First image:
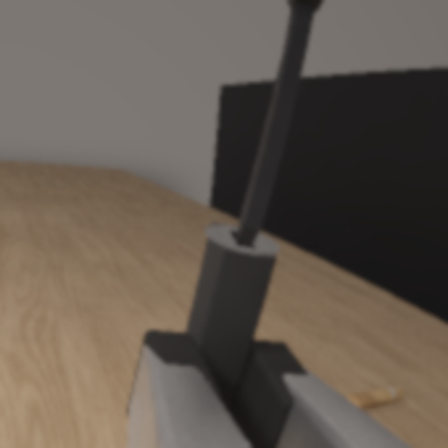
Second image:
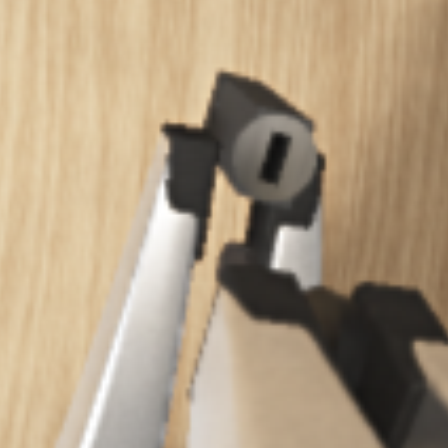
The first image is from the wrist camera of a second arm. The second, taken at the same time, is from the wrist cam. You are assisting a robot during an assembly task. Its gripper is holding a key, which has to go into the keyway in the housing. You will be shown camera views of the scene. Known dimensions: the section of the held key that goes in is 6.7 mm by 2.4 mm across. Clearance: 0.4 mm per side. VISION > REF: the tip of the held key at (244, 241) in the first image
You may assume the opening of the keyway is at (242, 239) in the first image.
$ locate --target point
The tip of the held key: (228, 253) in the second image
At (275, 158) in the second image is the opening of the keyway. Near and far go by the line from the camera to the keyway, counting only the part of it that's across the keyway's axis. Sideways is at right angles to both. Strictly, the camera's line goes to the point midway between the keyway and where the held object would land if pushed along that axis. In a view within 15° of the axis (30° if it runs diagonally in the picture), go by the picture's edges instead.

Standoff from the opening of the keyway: 4.4 mm
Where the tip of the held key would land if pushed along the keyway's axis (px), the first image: (237, 270)
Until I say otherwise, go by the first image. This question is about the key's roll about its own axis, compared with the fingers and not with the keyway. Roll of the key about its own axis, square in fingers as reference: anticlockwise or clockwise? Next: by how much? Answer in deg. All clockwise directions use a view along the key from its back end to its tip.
Clockwise, 14.3°
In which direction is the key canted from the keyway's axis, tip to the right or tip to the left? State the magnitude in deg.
Left, 3.5°
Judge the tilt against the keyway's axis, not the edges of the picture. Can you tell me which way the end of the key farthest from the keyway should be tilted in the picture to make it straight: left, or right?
Left
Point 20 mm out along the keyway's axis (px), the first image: (267, 117)
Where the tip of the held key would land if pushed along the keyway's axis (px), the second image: (224, 244)
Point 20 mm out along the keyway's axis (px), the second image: (305, 191)
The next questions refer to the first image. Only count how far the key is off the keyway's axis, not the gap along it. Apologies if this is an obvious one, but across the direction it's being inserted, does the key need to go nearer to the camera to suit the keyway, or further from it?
further
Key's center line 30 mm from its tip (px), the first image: (298, 24)
